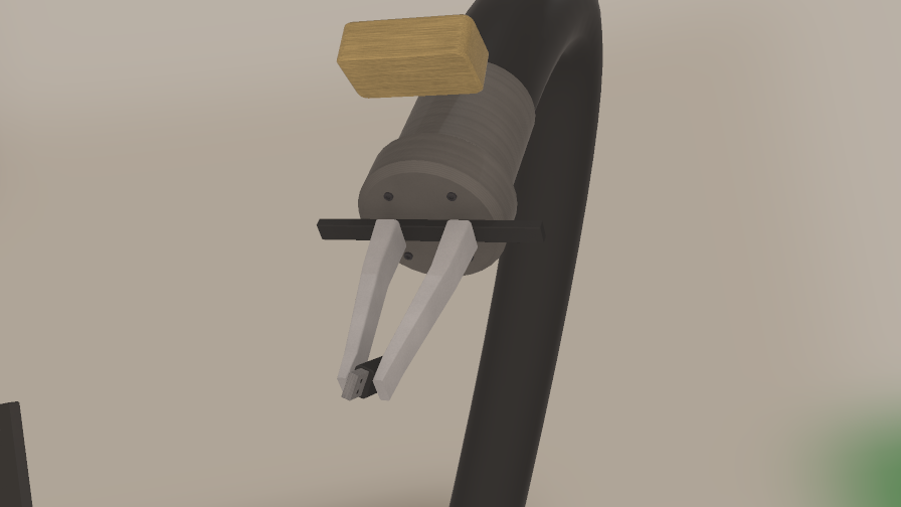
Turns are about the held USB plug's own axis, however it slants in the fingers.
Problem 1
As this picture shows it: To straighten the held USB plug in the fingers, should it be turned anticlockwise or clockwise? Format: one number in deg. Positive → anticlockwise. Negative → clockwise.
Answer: 21
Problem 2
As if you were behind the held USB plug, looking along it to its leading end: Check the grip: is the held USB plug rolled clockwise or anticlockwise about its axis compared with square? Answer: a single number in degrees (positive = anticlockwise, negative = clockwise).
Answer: 21
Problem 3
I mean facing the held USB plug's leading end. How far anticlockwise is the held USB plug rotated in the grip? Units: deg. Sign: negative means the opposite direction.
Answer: -21
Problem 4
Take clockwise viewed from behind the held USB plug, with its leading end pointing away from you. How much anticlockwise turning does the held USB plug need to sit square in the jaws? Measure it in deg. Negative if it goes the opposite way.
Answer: -21
